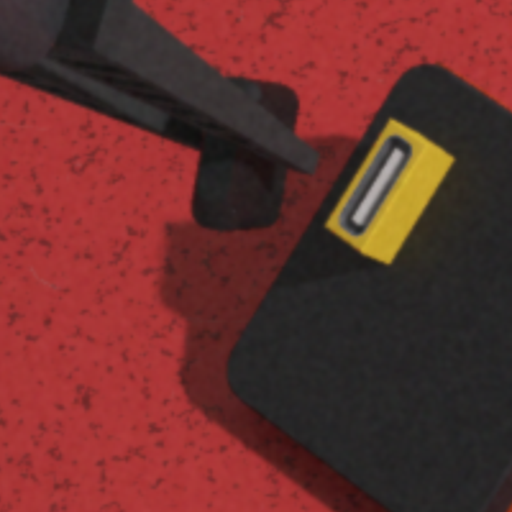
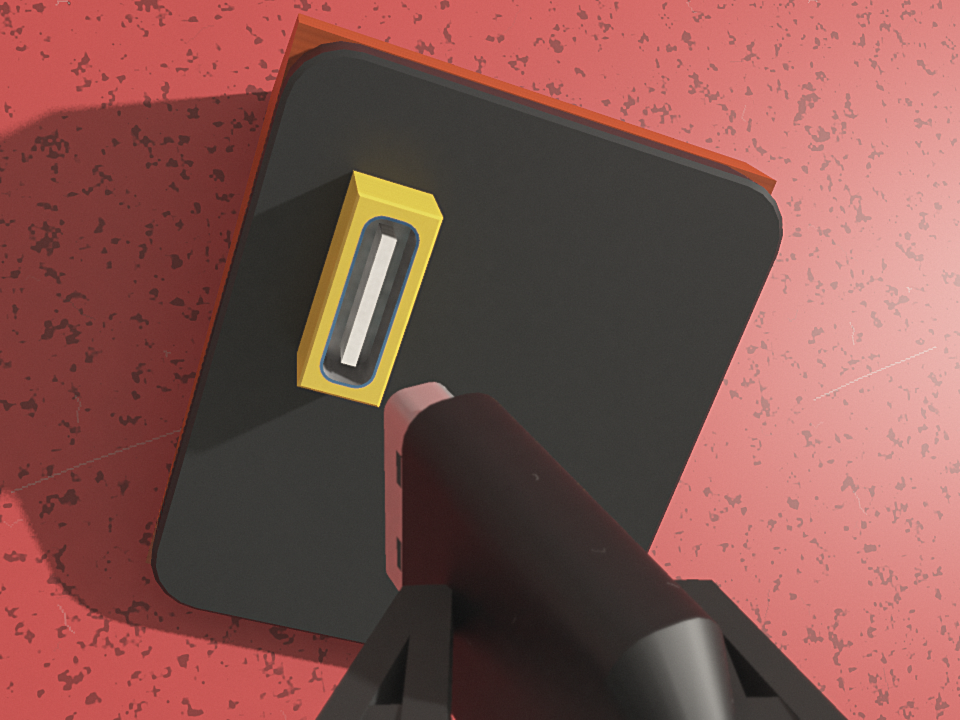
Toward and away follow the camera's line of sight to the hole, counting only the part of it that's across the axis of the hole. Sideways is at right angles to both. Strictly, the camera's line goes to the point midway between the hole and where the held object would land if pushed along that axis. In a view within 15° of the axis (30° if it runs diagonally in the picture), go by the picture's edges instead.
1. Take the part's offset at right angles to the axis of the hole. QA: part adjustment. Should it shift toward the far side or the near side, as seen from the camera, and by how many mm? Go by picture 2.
Near side, 4.3 mm
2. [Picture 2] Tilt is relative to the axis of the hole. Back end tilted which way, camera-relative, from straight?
Away from the camera.
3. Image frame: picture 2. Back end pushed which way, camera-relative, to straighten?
Toward the camera.
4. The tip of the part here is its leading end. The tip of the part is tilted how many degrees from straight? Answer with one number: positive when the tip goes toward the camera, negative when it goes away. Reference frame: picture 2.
+12°
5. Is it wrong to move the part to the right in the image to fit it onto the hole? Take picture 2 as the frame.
Yes
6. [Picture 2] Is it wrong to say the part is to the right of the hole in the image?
No
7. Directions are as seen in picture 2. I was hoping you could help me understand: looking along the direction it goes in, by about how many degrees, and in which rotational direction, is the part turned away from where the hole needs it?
20° counterclockwise
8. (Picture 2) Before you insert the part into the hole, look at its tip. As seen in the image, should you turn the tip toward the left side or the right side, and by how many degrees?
The right side, 18 degrees
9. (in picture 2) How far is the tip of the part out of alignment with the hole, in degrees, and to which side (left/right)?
18 degrees, left
